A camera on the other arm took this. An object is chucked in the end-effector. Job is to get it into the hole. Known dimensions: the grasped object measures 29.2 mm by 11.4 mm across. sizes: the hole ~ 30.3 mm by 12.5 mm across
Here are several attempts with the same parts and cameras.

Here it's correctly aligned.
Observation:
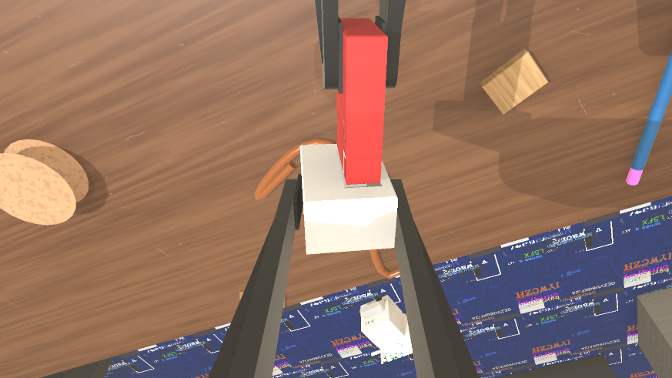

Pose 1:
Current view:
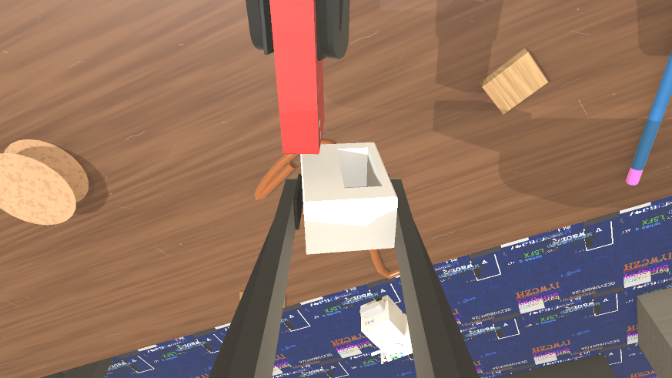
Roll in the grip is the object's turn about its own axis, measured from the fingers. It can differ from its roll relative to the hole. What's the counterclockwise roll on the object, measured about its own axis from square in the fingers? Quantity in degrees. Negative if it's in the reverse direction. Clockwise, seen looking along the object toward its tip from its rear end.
+20.8
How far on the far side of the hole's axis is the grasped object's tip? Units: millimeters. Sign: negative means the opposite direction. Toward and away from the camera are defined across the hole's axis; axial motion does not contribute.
+2
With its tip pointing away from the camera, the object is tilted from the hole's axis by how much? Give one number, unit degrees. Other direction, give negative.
+0.4
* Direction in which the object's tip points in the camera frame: [-0.02, 0.84, 0.54]

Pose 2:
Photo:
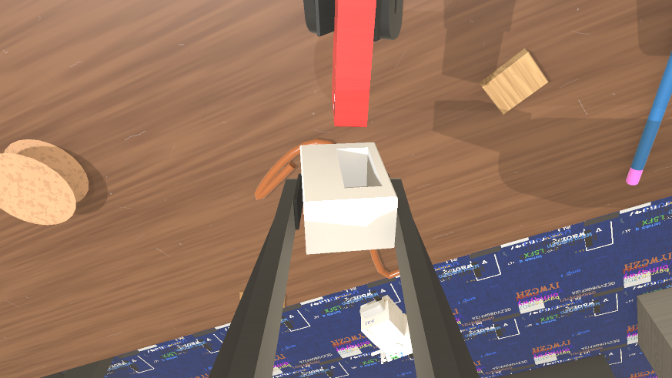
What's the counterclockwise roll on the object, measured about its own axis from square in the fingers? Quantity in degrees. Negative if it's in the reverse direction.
+29.7
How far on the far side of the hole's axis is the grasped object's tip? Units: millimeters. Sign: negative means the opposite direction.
+18
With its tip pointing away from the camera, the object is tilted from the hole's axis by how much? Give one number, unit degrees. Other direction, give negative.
-0.3
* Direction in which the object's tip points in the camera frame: [-0.07, 0.85, 0.53]

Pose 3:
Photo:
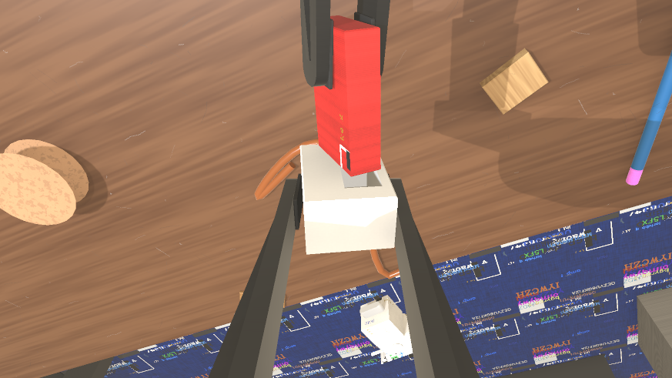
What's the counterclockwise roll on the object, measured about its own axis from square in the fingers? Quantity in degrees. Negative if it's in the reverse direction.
-0.1
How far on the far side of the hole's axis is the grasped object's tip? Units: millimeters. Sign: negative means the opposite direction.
+5
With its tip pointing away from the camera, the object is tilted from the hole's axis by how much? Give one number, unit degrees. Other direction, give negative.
-0.7
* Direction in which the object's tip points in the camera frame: [0.02, 0.85, 0.52]

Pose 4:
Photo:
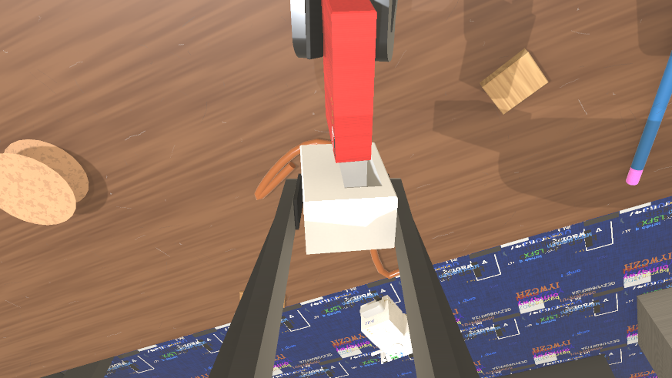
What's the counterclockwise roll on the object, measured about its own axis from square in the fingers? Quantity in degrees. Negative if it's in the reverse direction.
+22.4
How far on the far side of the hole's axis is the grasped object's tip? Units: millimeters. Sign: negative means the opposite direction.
0
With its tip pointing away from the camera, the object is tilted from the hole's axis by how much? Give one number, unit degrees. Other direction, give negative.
+9.9
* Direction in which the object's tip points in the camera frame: [-0.02, 0.74, 0.67]

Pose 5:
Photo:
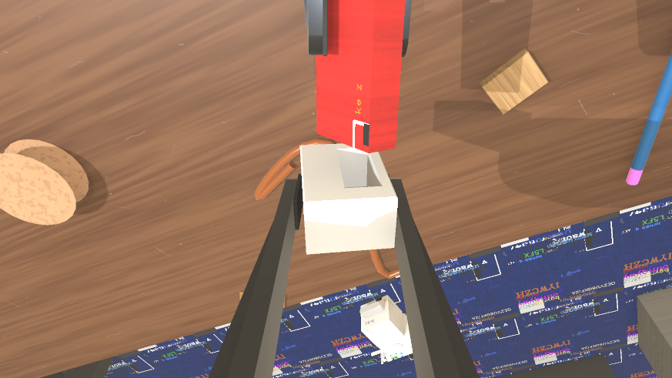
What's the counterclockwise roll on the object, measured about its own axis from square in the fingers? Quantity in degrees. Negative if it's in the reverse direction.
+29.6
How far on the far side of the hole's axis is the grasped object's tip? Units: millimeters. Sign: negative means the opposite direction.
-2
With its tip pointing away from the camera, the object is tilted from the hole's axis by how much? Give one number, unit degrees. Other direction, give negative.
-9.1
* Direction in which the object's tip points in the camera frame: [-0.03, 0.92, 0.39]

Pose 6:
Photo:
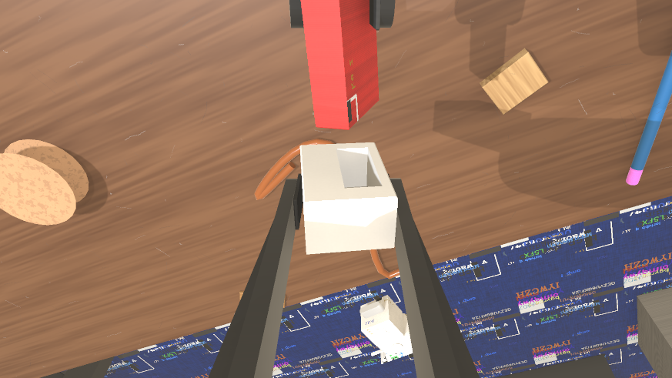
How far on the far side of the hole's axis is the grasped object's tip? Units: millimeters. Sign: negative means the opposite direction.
+3
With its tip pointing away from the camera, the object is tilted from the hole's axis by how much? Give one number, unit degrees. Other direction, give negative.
-1.1
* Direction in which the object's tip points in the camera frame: [0.05, 0.85, 0.52]
